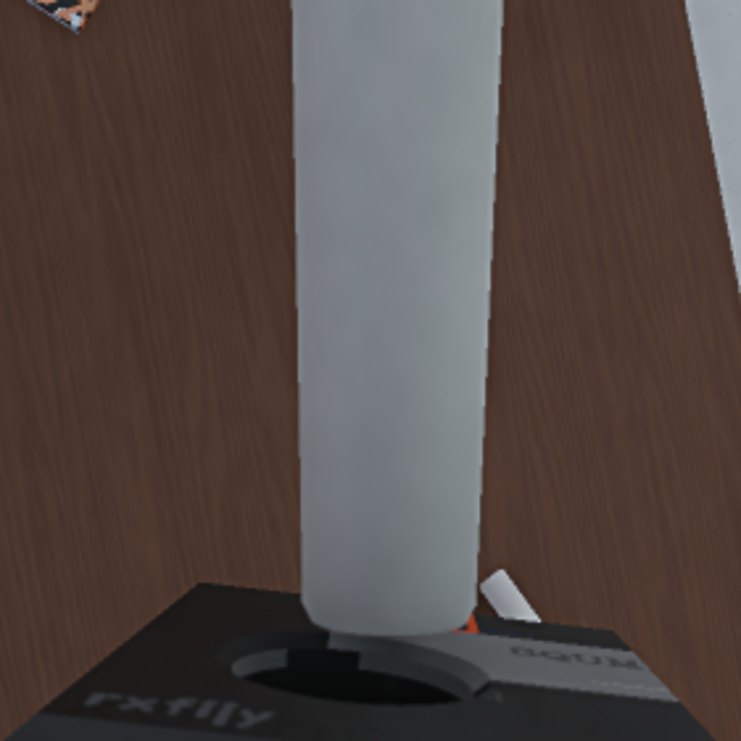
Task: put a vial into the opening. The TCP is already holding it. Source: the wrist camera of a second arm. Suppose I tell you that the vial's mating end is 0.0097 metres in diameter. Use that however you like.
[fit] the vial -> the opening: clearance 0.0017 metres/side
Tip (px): [388, 619]
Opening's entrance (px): [355, 664]
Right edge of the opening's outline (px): [475, 677]
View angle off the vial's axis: 79°
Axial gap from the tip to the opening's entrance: 2 mm
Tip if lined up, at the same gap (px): [358, 629]
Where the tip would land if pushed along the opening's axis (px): [385, 651]

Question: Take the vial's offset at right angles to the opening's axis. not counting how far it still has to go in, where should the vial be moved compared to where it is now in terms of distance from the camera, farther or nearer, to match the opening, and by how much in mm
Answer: nearer, 4 mm

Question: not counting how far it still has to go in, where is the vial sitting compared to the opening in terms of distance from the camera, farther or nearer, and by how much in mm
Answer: farther, 4 mm

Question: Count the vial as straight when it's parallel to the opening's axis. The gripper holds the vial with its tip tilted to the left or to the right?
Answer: The tip is tilted to the right.

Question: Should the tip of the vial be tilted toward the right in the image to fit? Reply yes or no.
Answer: no
